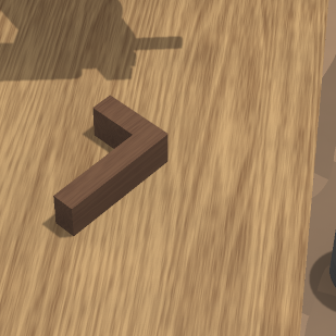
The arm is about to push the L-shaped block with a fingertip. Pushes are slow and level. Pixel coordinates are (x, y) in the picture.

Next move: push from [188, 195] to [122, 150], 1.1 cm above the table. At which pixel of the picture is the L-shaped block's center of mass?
[115, 163]

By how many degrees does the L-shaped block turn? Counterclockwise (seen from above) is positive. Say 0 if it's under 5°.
40
